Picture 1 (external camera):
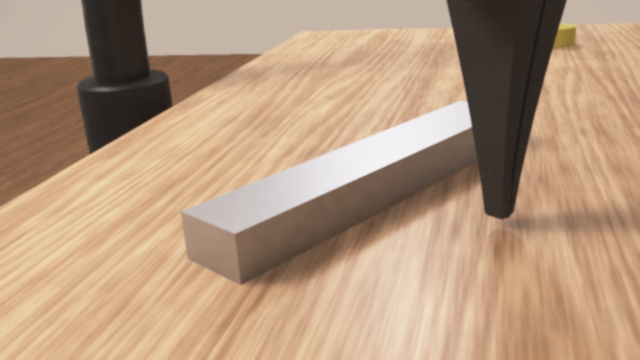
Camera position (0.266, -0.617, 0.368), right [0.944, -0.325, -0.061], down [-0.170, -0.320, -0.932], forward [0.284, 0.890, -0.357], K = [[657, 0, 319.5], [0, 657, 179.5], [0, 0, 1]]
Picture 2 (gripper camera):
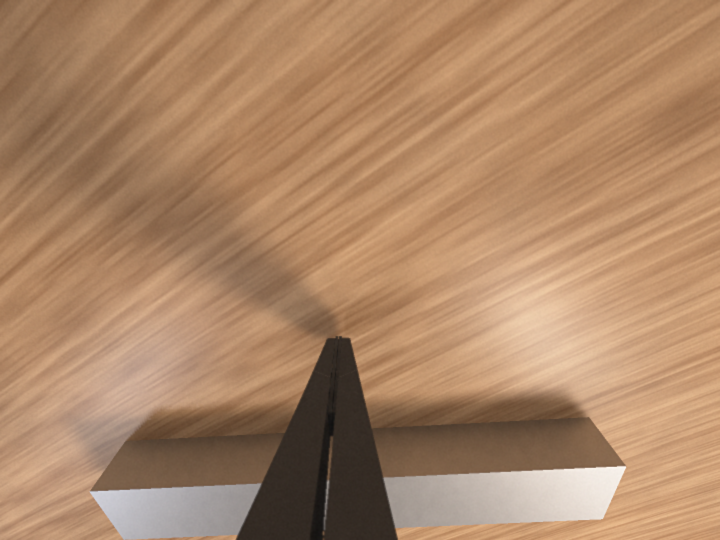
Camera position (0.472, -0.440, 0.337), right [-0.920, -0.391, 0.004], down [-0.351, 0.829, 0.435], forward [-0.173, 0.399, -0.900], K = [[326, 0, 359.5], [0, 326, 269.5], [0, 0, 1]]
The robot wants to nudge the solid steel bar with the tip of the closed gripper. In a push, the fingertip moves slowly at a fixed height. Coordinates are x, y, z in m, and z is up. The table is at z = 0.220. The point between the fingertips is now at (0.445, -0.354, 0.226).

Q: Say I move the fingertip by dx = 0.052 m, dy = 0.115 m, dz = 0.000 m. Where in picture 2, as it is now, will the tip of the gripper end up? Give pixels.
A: (171, 473)

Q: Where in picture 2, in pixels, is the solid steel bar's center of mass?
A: (355, 478)

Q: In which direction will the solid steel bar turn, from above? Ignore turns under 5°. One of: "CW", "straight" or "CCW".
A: CCW
